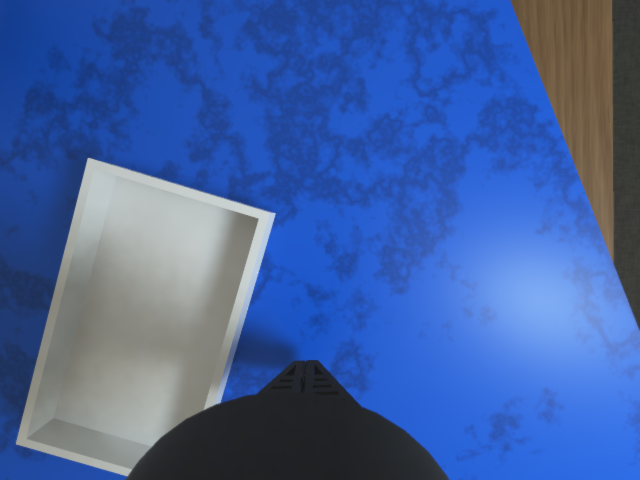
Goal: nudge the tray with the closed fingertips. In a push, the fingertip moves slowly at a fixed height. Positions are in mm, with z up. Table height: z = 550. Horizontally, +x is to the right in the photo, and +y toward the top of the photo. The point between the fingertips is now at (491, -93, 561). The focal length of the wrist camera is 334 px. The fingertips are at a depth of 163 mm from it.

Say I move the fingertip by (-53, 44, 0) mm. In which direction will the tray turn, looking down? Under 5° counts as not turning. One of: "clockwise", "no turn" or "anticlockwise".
anticlockwise
